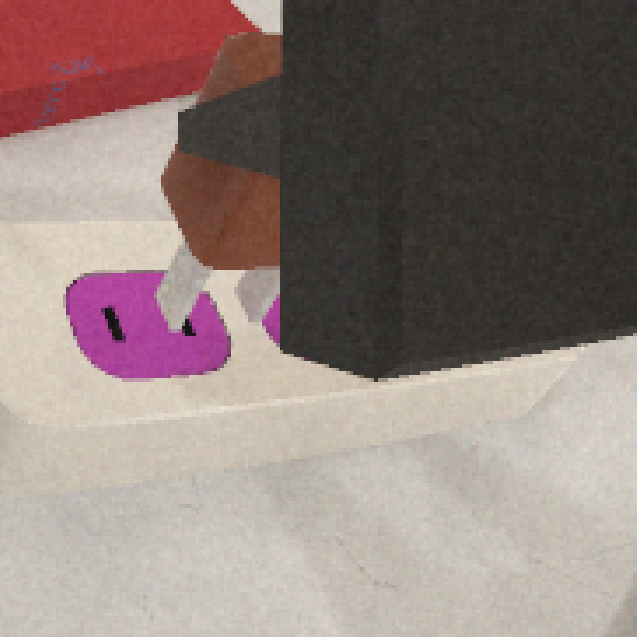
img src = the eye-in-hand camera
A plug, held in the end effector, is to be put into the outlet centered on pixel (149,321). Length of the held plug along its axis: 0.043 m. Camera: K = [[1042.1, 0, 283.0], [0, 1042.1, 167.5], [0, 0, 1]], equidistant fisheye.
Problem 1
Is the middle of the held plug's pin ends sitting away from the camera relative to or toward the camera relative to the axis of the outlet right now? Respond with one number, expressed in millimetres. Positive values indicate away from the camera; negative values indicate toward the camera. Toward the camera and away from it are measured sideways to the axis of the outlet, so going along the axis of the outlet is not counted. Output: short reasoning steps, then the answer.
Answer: Bottom at [207, 311], outlet at [149, 321]
Gap along the axis ≈ 21.1 mm
Pushed straight in, it lands at [158, 396]
Its miss has a component of 61.6 px toward the camera
Scale that way ≈ 4.68 px/mm
Offset = 61.6 / 4.68 = 13.2 mm
So: -13.2

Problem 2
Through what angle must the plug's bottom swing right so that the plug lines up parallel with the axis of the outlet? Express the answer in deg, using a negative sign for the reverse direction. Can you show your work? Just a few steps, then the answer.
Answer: Bottom at [207, 311]
20 mm back along its center line: [263, 212]
If it were straight, that would be at [263, 212]
The difference has a component of 0.2 px left
At about 7.89 px/mm, that's 0.2 / 7.89 = 0.0 mm
Its top leans asin(0.0 / 20) = 0° that way
So: 0

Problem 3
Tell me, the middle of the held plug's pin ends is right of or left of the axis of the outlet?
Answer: right
